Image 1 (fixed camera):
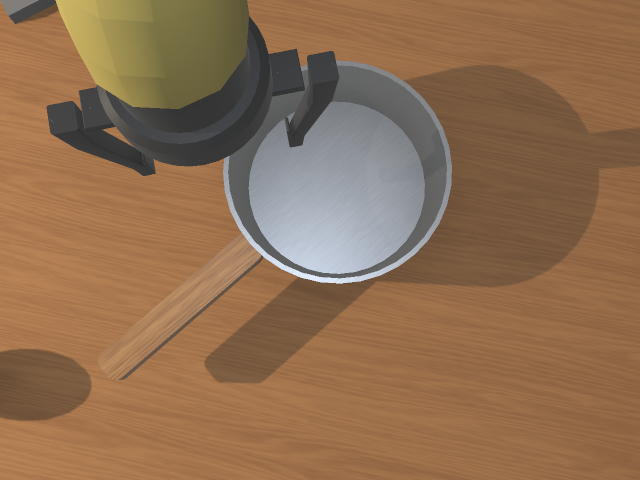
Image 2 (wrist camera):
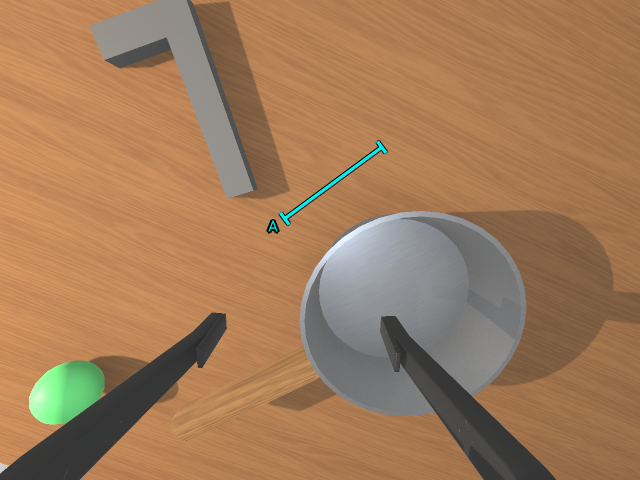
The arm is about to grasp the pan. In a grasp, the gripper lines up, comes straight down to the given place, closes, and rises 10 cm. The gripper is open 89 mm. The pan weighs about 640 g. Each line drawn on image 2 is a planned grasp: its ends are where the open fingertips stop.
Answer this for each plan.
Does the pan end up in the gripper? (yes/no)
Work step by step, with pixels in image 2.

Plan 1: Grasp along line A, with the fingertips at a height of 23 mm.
Open fingertips: (284, 218) and (381, 147)
Way in: clear.
Between the pads: nothing. They close 26 mm to the side of it.
Answer: no
